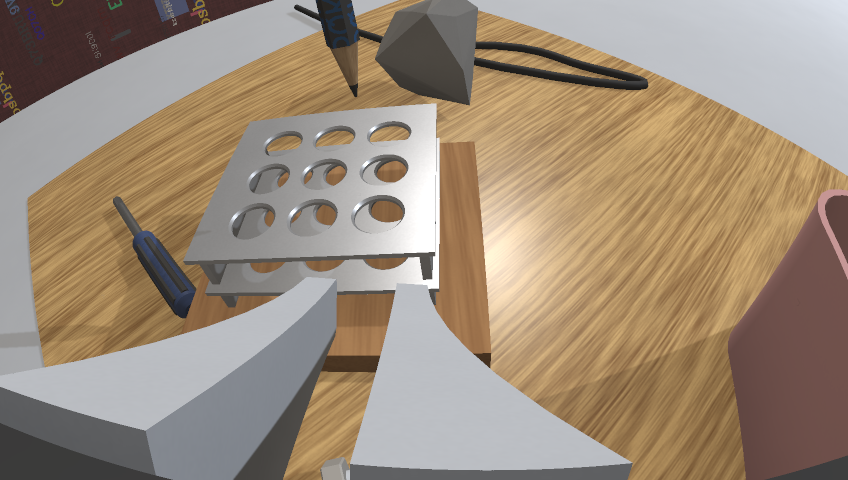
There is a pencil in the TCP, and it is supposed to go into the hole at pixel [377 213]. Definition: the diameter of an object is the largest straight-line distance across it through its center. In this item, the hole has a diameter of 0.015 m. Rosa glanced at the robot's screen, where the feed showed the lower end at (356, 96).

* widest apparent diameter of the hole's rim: 49 px
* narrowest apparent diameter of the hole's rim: 34 px
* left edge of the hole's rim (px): (353, 218)
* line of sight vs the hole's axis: 46.8 deg
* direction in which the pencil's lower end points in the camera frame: [0.14, 0.73, 0.66]
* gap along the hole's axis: 36.5 mm
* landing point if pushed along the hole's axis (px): (377, 196)

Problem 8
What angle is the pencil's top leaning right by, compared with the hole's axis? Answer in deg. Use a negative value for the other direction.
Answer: -1.7

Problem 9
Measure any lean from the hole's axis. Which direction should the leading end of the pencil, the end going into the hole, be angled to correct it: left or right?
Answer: left

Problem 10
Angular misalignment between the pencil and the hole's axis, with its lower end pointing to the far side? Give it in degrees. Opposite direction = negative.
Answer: -6.0

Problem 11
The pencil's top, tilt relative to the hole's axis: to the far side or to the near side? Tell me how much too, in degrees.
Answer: far side, 6.0 deg

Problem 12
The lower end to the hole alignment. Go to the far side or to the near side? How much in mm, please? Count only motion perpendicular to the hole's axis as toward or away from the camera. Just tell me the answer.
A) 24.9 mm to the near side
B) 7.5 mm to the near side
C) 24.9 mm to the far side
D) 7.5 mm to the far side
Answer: B
